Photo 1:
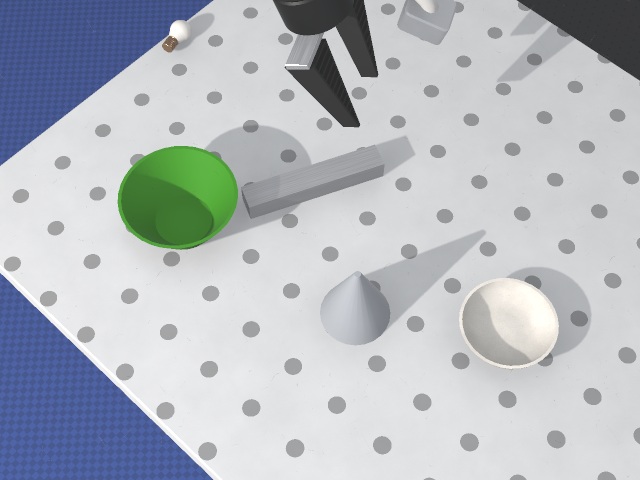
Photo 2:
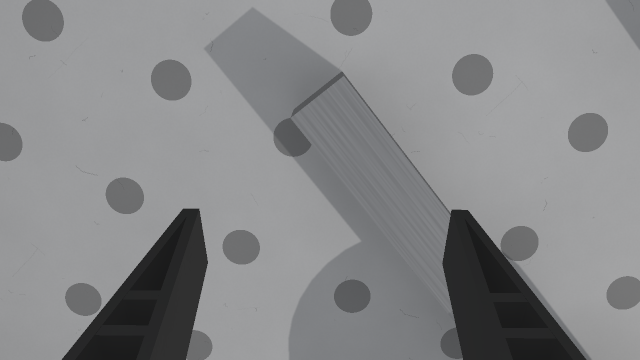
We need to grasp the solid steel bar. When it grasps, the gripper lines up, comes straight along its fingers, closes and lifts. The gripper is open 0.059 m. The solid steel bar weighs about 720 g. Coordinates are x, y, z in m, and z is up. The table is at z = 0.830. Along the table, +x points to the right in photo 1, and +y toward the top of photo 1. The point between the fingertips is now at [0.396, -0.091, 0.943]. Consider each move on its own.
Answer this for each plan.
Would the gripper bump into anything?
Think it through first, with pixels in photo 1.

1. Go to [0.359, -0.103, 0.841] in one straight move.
Path of the gripper's tip: [360, 100] to [322, 167]
Height above the table: 0.113 m to 0.011 m
After 0.093 m, a finger hits the solid steel bar at [311, 182].
Answer: Yes.

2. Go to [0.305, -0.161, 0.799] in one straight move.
Path of the gripper's tip: [360, 100] to [272, 235]
Height above the table: 0.113 m to -0.031 m
After 0.115 m, a finger hits the solid steel bar at [313, 164].
Answer: Yes.
